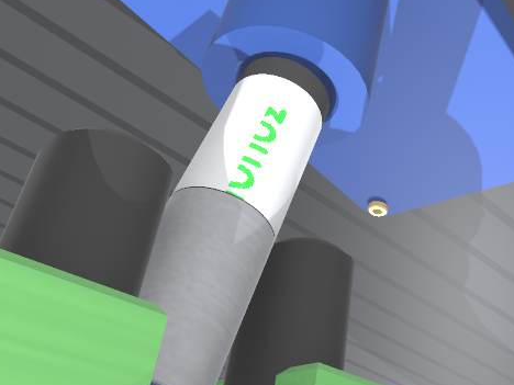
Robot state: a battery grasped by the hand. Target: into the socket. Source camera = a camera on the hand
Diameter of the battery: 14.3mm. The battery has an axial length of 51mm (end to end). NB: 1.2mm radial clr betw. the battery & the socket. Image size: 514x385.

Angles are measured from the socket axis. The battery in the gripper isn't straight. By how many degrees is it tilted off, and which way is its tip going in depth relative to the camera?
4°, tip away from the camera

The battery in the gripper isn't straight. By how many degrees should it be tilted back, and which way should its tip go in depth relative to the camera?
4°, tip toward the camera

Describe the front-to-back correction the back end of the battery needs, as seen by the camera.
Leaning away from the camera

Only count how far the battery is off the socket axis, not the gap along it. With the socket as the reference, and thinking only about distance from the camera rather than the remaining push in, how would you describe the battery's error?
Closer to the camera than the target

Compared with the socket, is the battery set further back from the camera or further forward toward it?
Further forward

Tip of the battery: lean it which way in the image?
Left

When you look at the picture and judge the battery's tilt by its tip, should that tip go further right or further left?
The tip should go further left.
